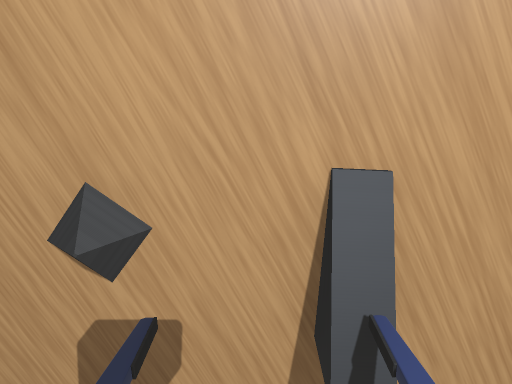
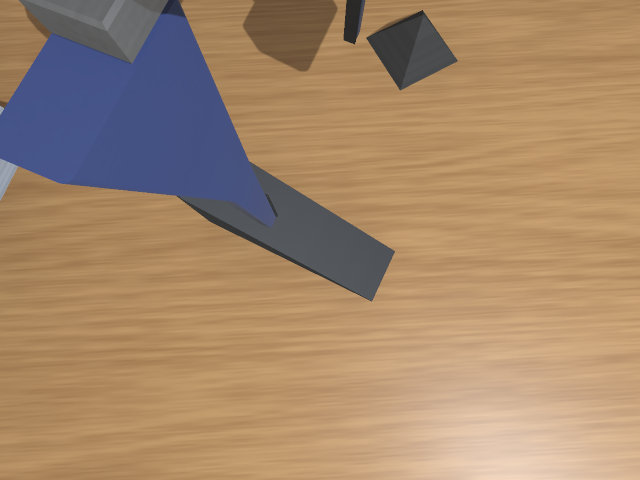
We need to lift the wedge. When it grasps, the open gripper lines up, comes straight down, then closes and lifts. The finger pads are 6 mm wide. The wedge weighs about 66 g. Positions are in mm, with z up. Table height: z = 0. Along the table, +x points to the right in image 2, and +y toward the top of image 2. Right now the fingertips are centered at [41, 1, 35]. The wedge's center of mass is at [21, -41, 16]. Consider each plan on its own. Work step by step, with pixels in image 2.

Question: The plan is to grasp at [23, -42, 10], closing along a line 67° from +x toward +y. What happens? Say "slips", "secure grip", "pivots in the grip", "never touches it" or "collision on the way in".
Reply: Open fingertips: [240, 309] and [313, 146]
Their height above the table: 10 mm
Way in: clear.
The fingers overlap it by 23 mm from their tips.
Width at the pads: 29 mm
Once gripped, the pads press on it head-on.
Weight: about 66 g
Center of mass: [274, 218], 2 mm horizontally from the middle of where it's gripped
The pads can hold that.
Answer: secure grip

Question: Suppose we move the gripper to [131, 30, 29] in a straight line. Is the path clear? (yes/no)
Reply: Path of the gripper's tip: [312, 123] to [491, 76]
Height above the table: 35 mm to 29 mm
Nothing is in the way.
Answer: yes
